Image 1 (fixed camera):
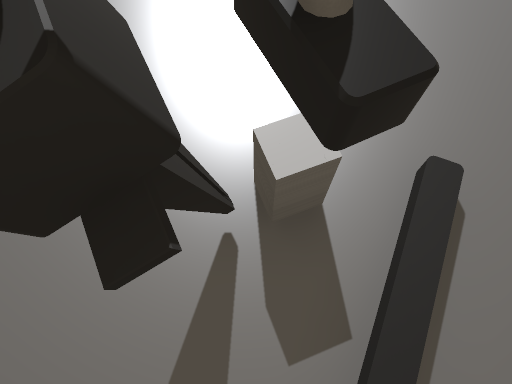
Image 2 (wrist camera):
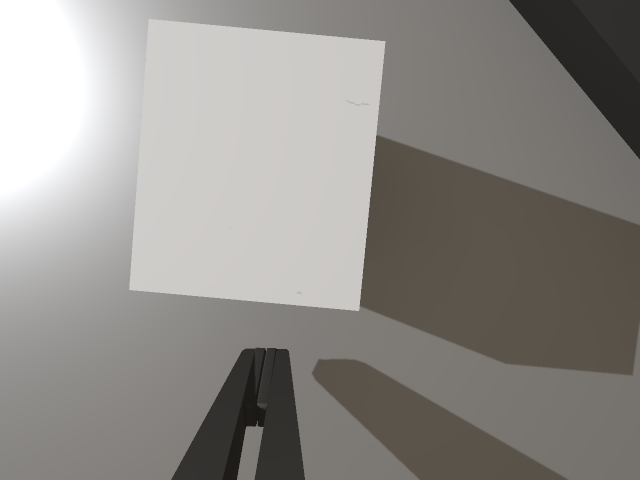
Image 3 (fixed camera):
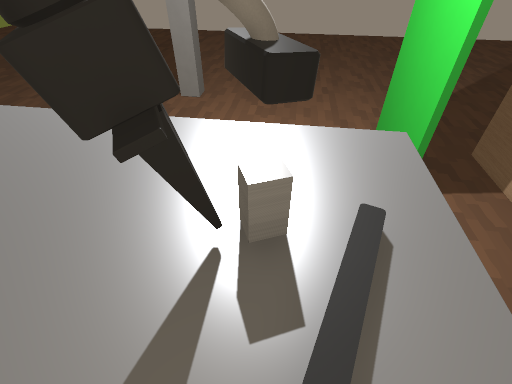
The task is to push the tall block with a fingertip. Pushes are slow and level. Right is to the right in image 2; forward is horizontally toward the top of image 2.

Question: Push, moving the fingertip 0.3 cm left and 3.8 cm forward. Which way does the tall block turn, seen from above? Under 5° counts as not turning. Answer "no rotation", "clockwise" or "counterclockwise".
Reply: clockwise
